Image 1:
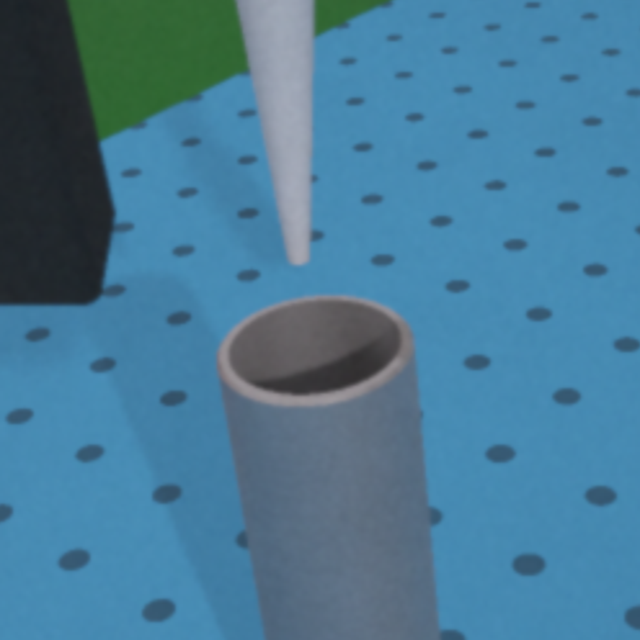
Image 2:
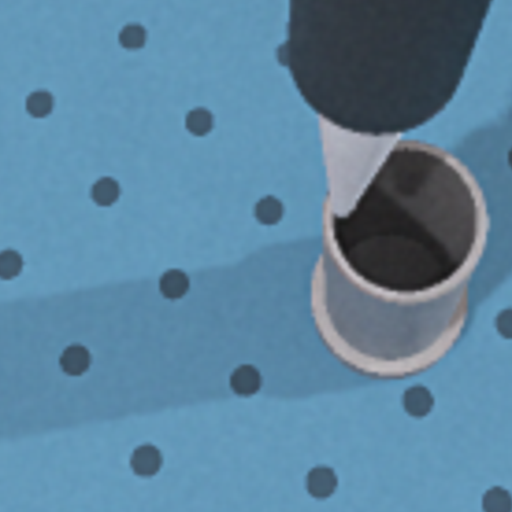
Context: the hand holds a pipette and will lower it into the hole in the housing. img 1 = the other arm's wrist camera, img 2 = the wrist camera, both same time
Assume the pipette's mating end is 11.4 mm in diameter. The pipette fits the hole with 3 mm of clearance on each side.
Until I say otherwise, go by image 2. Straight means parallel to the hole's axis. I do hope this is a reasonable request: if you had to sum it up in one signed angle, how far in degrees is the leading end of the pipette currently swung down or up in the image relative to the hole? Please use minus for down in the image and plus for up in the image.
-2°
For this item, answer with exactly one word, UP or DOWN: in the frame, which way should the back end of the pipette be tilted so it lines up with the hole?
DOWN
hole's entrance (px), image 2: (404, 219)
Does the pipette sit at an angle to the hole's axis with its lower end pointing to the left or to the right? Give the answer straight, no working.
left
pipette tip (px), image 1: (298, 258)
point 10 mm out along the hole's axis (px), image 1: (303, 258)
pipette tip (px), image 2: (341, 206)
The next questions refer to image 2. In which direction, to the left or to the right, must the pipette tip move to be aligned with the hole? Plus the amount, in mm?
right, 7.6 mm
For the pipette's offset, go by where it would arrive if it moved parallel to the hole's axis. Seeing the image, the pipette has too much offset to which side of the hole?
The left
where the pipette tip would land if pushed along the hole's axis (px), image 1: (305, 306)
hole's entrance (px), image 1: (314, 344)
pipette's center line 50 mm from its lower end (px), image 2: (372, 67)
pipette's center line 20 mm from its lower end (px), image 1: (282, 79)
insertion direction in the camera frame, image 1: [0.08, 0.85, 0.53]
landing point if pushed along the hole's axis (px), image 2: (341, 217)
